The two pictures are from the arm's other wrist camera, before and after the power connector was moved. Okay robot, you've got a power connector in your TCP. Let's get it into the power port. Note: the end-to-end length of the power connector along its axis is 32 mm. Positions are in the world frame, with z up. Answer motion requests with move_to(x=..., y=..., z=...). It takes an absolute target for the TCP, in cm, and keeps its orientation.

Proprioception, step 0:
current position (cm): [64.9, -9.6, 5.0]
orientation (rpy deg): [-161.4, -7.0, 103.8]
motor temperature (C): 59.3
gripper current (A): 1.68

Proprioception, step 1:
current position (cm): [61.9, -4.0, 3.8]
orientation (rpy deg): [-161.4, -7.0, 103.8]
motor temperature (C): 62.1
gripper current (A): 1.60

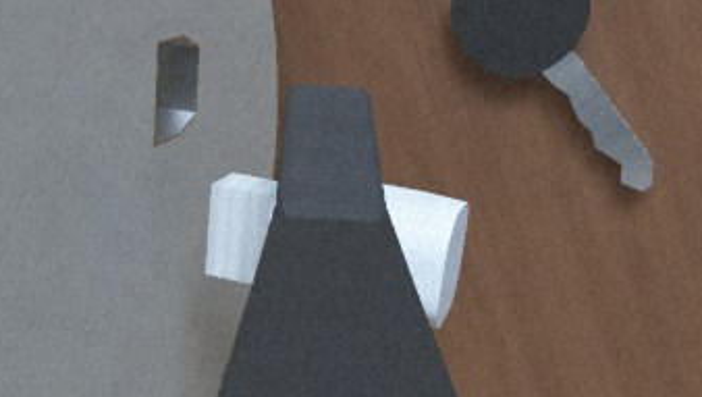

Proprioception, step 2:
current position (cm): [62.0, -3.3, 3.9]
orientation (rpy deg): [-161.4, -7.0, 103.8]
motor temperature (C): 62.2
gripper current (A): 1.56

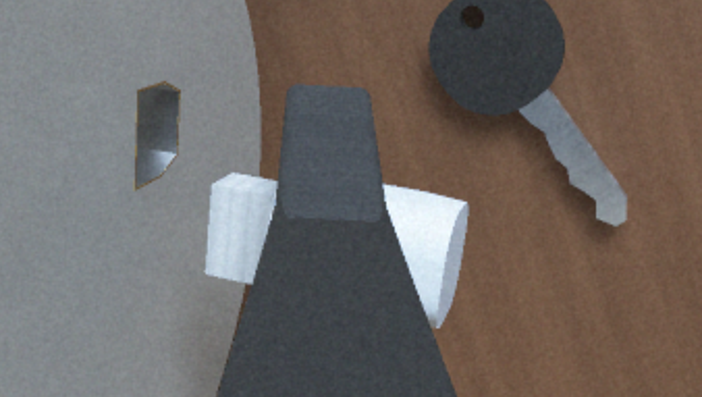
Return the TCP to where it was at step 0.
move_to(x=64.9, y=-9.6, z=5.0)
